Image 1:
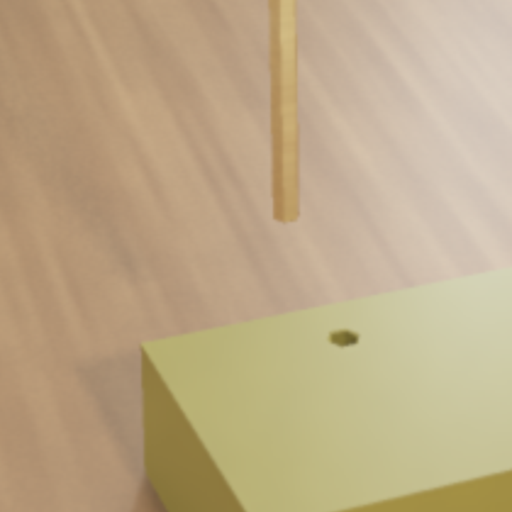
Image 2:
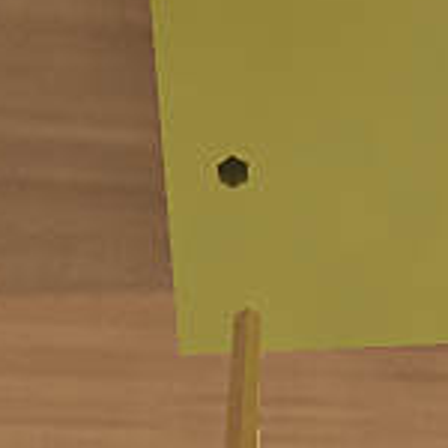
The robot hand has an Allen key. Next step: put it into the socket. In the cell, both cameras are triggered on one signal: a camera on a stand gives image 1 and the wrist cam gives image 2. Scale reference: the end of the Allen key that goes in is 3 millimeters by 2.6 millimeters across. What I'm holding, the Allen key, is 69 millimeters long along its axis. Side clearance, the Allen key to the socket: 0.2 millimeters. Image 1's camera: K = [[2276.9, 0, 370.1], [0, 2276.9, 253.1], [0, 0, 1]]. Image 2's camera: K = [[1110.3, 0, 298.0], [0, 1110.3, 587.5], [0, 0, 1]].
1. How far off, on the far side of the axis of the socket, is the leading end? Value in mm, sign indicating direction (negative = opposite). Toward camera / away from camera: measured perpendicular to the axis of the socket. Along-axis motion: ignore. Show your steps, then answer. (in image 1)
Image 1: leading end at (286, 217), socket at (343, 337)
Image 2: leading end at (248, 320), socket at (233, 173)
Let g be the gap along the axis, d the offset away from image 1's camera, and s the offset to the right in image 1
s ≈ -6.4 mm
In image 1 it looks 12.5 mm out along the axis: 0.84 g + 0.54 d + 0.01 s = 12.5
In image 2 it looks -0.1 mm across the axis (right is positive): -0.9 d + 0.45 s = -0.1
Solving: g = 16.9 mm, d = -3.1 mm
Answer: -3.1
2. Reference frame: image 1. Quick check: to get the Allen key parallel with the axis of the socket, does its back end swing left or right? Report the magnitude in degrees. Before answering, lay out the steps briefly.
Leading end at (286, 217)
20 mm back along its center line: (283, 40)
If it were straight, that would be at (287, 46)
The difference has a component of 4.5 px left
At about 9.85 px/mm, that's 4.5 / 9.85 = 0.5 mm
Its back end leans asin(0.5 / 20) = 1° that way, so its leading end points right
Answer: Right, 1°
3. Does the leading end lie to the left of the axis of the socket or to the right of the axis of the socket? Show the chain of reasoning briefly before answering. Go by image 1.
Leading end at (286, 217), socket at (343, 337)
Gap along the axis ≈ 17.0 mm
Pushed straight in, it lands at (285, 352)
Its miss has a component of 58.2 px left
Scale that way ≈ 9.08 px/mm
Offset = 58.2 / 9.08 = 6.4 mm
Answer: Left
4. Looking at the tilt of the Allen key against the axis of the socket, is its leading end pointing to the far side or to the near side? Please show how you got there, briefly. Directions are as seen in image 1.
If it were straight, the Allen key would be seen about 60° from end-on
It's seen about 65° from end-on
Its back end leans 65 - 60 = 5° to the far side, so its leading end points to the near side
Answer: Near side
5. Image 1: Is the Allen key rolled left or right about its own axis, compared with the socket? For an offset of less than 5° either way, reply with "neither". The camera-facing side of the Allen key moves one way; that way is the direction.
neither
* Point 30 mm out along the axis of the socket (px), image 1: (349, 95)
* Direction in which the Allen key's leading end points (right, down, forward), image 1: [0.00, 0.90, 0.44]
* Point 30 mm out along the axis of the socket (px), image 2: (249, 325)
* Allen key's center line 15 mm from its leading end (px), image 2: (243, 409)
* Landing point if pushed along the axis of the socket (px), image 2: (239, 238)
